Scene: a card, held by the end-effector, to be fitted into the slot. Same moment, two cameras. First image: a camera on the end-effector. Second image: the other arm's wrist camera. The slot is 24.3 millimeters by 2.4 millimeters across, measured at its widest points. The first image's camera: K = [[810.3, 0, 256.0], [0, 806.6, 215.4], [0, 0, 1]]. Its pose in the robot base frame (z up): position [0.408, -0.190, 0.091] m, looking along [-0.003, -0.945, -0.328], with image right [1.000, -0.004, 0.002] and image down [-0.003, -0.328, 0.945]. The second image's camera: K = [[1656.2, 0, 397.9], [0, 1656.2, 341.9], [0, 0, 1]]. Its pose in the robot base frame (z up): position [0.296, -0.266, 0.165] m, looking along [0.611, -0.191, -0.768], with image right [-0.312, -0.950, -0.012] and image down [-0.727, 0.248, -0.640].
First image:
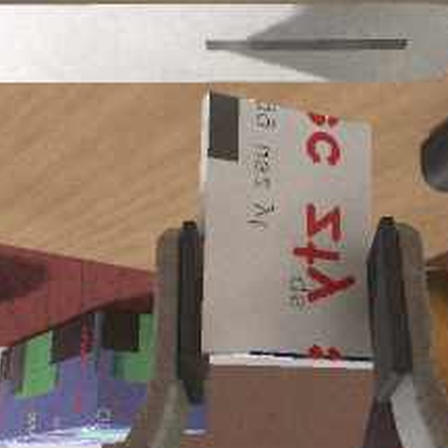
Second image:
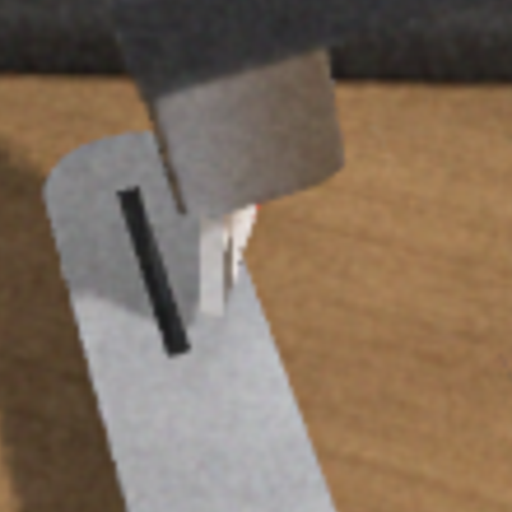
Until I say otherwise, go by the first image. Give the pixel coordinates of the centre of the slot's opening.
(306, 45)

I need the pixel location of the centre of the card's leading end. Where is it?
(290, 111)

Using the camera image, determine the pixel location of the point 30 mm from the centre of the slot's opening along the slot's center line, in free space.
(312, 284)

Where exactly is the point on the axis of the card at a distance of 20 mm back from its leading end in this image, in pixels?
(289, 261)

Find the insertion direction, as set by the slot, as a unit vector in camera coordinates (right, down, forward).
[0.00, -0.94, 0.33]

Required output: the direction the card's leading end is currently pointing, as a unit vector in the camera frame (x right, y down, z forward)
[0.02, -0.97, 0.24]

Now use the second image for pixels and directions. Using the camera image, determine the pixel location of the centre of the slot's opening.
(152, 268)

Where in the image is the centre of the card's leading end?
(240, 229)

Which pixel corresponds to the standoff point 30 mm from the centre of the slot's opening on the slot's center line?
(109, 41)

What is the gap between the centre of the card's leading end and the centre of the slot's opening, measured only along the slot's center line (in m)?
0.004

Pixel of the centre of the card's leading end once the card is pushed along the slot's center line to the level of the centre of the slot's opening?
(243, 257)

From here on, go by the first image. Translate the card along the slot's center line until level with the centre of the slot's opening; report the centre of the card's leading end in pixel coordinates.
(289, 82)

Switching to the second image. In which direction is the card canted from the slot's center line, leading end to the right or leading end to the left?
Left

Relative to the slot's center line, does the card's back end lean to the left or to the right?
Right

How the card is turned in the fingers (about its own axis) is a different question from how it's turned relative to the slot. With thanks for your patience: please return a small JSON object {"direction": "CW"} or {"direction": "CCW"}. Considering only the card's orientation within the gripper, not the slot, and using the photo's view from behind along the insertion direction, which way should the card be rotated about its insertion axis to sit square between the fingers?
{"direction": "CCW"}

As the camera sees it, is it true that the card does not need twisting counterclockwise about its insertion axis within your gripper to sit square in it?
No

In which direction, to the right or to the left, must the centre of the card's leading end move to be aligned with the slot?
Left

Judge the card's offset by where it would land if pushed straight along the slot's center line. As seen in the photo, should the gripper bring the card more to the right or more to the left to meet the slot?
It should bring it more to the left.

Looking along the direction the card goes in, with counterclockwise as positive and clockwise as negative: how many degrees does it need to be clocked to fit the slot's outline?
28°

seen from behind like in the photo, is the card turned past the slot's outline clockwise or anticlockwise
clockwise
